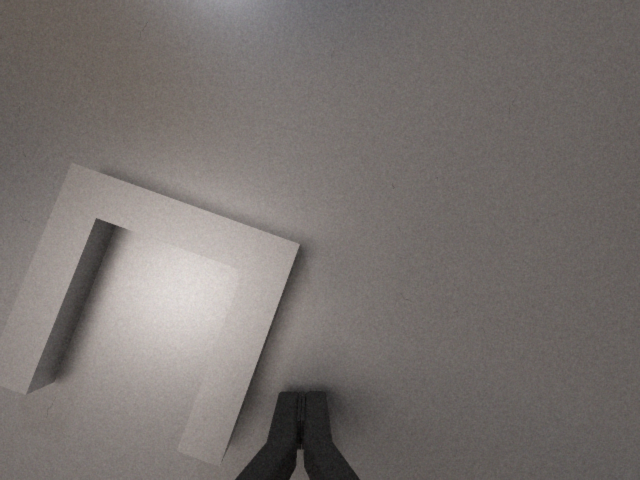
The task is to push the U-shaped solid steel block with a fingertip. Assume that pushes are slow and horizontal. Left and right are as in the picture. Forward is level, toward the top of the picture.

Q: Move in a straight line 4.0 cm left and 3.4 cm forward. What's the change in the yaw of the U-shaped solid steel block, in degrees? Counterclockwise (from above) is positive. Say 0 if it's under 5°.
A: 0

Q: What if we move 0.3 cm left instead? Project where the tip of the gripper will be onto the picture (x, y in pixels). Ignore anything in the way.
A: (296, 405)
